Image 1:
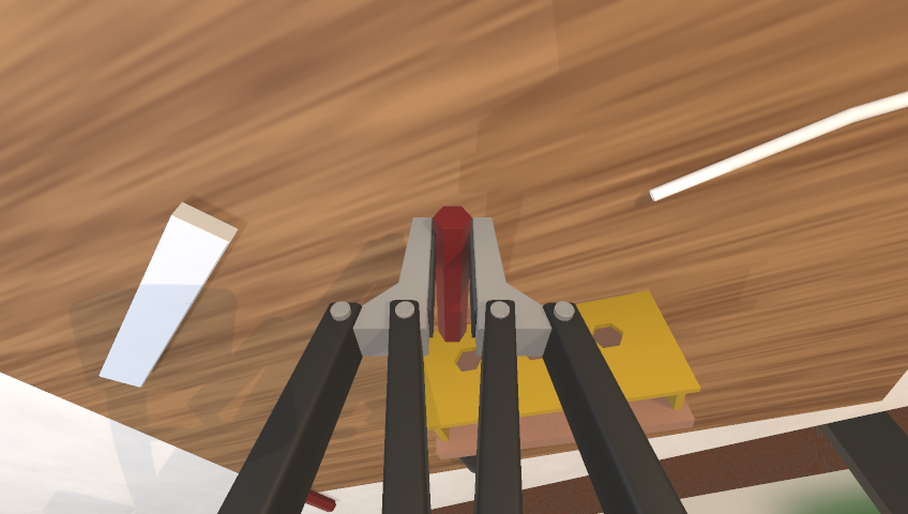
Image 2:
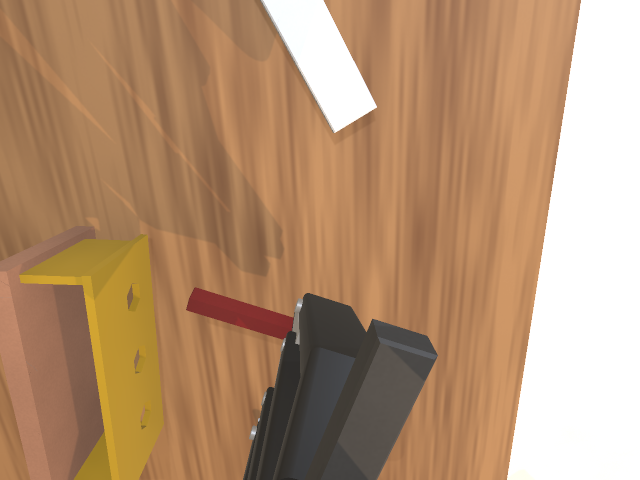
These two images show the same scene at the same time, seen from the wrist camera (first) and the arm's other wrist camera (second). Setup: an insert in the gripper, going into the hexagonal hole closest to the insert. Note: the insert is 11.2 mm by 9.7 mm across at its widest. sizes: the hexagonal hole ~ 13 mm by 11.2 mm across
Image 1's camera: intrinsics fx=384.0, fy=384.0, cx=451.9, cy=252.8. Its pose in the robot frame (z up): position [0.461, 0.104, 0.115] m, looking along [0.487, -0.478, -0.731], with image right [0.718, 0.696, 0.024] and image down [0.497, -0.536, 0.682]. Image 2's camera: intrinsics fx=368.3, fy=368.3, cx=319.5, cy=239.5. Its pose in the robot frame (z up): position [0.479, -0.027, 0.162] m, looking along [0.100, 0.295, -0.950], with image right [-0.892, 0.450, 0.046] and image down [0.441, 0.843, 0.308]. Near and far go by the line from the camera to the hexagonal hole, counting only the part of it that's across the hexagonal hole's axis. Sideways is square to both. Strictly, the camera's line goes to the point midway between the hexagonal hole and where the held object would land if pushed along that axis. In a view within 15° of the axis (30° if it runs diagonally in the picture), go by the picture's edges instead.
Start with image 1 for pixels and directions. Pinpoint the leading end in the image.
(452, 331)
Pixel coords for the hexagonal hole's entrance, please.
(468, 359)
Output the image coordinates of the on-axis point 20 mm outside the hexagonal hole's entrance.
(456, 333)
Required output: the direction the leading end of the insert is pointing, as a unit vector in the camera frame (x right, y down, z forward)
[0.00, 0.69, 0.72]
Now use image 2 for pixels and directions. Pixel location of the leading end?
(191, 298)
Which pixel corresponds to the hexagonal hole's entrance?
(133, 297)
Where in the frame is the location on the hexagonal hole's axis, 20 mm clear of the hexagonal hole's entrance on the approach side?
(183, 298)
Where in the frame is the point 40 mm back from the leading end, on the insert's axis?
(284, 327)
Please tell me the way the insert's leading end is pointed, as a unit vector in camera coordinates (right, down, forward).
[-0.95, -0.31, -0.09]
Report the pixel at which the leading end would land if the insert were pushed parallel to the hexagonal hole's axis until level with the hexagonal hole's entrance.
(132, 297)
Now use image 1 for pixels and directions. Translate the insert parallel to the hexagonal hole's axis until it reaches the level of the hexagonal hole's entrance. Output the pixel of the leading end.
(466, 361)
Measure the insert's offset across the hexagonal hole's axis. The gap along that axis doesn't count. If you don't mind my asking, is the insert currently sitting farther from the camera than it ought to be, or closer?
closer
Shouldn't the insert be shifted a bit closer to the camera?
No
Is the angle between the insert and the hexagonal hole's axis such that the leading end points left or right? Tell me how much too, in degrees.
left, 14 deg
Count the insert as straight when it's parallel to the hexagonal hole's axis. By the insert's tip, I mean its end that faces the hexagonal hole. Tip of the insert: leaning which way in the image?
Left
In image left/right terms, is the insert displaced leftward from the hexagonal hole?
Yes
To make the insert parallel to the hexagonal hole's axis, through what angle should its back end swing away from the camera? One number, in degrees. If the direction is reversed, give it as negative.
8
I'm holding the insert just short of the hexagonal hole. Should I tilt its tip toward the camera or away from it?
Toward the camera.
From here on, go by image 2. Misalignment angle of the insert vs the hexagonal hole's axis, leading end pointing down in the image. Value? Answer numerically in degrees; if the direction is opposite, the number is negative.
-15
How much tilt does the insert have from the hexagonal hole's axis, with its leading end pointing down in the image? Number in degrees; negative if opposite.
-15
